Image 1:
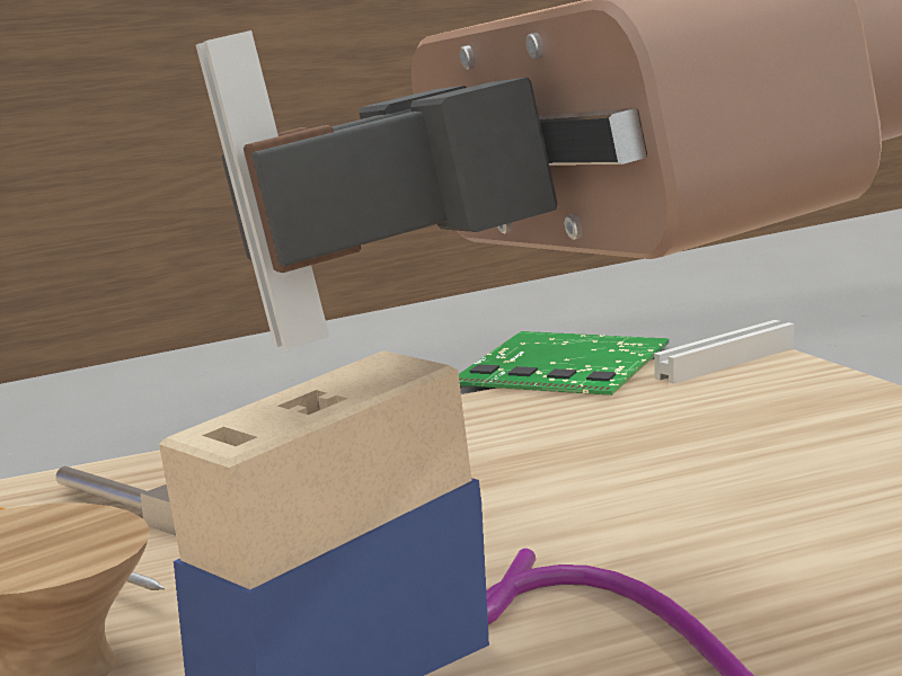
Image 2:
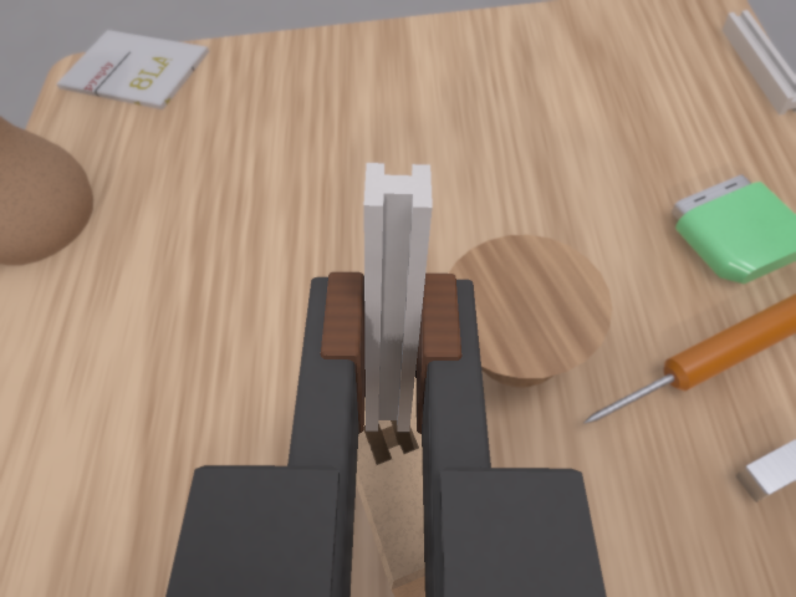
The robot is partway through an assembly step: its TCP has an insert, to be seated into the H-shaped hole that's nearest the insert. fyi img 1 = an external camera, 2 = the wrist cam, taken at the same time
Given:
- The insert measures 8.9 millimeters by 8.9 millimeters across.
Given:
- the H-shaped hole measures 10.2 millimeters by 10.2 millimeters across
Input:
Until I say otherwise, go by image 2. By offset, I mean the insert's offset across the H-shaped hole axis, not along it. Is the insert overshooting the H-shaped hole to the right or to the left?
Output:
right
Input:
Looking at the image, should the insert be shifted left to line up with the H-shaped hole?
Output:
Yes
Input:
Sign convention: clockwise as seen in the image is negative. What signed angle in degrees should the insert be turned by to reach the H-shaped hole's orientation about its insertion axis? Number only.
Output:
20
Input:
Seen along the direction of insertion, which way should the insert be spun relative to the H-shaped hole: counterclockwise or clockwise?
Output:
It should be spun counterclockwise.
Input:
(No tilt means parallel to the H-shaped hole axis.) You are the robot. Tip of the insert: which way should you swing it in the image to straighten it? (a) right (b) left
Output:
a
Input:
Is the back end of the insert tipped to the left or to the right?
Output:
right
